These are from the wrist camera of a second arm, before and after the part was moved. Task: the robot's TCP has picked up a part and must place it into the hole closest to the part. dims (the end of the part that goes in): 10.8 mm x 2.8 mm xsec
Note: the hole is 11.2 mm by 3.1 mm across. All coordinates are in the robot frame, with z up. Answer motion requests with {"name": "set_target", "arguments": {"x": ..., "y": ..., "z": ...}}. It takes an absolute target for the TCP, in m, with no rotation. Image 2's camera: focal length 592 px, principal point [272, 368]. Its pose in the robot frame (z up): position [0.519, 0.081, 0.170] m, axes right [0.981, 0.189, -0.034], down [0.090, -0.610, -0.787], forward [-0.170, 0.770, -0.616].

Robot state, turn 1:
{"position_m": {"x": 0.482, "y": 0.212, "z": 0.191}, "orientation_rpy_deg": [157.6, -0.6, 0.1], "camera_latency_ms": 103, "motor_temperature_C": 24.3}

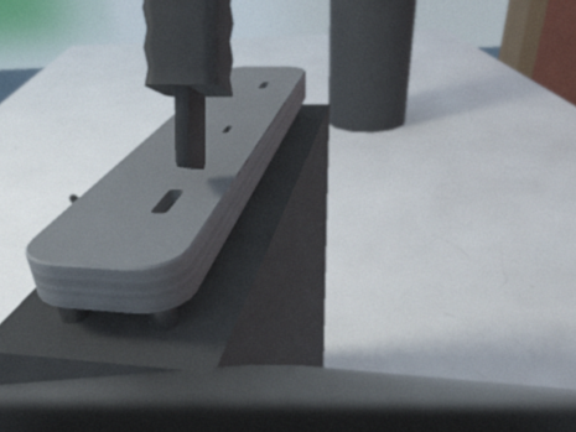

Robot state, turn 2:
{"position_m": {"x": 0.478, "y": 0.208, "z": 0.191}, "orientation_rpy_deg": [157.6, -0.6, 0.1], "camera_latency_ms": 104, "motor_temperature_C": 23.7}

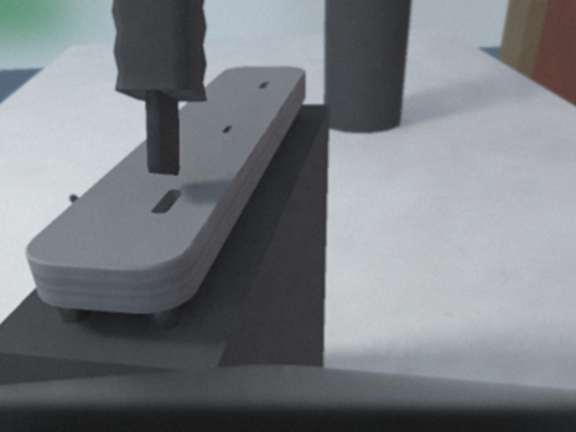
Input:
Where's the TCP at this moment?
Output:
{"x": 0.478, "y": 0.208, "z": 0.191}
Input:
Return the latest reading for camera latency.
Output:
104 ms
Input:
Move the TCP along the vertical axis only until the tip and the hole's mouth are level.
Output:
{"name": "set_target", "arguments": {"x": 0.478, "y": 0.208, "z": 0.187}}
